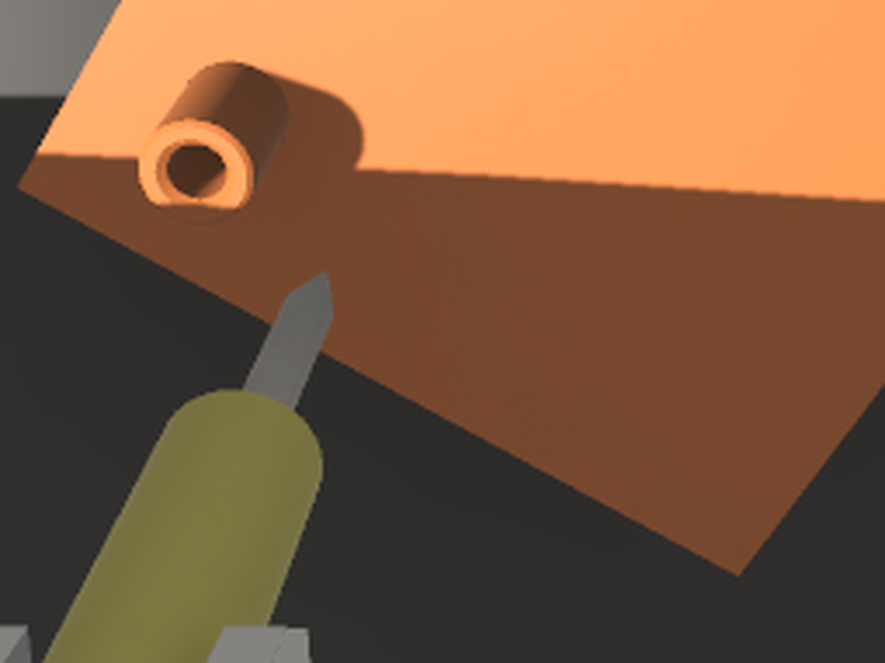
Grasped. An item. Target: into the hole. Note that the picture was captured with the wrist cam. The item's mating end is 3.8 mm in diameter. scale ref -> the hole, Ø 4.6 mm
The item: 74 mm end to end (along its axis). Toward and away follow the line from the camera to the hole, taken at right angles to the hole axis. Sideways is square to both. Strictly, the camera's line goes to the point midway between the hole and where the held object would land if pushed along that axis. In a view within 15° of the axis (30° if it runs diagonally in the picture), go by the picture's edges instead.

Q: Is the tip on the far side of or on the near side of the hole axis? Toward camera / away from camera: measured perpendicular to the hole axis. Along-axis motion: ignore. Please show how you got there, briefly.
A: Tip at [323, 274], hole at [194, 175]
Gap along the axis ≈ 1.0 mm
Pushed straight in, it lands at [326, 268]
Its miss has a component of 25.8 px to the far side
Scale that way ≈ 11.52 px/mm
Offset = 25.8 / 11.52 = 2.2 mm
Answer: Far side
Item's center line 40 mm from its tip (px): [184, 587]
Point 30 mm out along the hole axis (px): [68, 374]
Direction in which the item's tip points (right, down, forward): [0.00, -0.36, 0.93]
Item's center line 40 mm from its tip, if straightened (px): [184, 587]
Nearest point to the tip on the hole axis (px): [191, 180]
